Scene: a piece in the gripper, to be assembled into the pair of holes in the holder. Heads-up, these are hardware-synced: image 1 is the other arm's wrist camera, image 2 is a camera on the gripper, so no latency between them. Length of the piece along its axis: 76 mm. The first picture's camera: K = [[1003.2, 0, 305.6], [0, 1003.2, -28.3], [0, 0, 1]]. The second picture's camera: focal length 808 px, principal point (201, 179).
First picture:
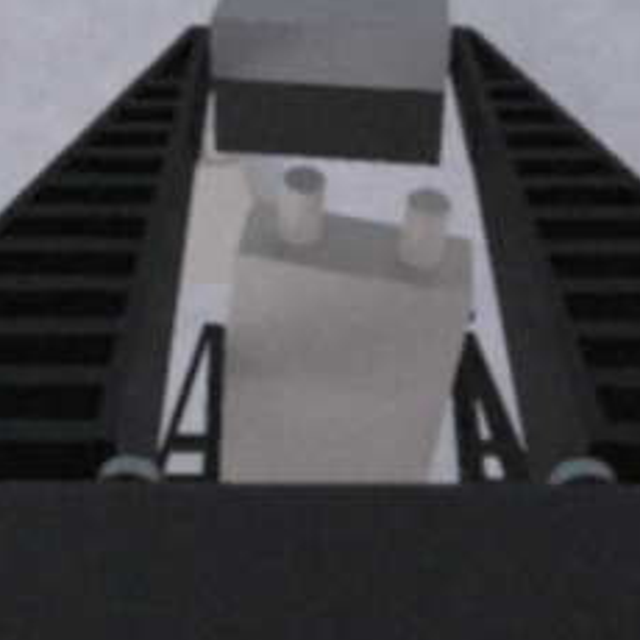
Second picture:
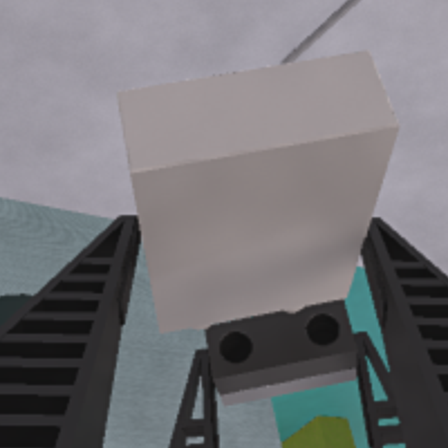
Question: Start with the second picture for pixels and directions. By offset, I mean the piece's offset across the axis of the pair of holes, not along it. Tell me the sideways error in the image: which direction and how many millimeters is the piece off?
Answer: Left, 6.4 mm
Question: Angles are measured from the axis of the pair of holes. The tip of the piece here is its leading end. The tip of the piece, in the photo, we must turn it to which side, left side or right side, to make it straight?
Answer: right
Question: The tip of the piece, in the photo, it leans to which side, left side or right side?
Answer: left
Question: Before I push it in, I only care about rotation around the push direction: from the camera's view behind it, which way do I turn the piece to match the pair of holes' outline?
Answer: Clockwise
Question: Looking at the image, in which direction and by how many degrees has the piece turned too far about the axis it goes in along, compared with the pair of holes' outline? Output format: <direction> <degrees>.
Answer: counterclockwise 2
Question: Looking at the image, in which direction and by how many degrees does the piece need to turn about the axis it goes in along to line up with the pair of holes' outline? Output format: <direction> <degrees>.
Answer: clockwise 2
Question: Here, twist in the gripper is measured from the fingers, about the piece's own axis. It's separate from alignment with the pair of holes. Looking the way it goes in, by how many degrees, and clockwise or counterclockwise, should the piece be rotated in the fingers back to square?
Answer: It should be rotated 12° clockwise back to square.
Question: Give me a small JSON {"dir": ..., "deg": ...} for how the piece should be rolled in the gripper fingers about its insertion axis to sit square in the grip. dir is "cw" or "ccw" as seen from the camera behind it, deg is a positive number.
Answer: {"dir": "cw", "deg": 12}
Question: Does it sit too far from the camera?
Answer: Yes.
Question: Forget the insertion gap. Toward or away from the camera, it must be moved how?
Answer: Toward the camera
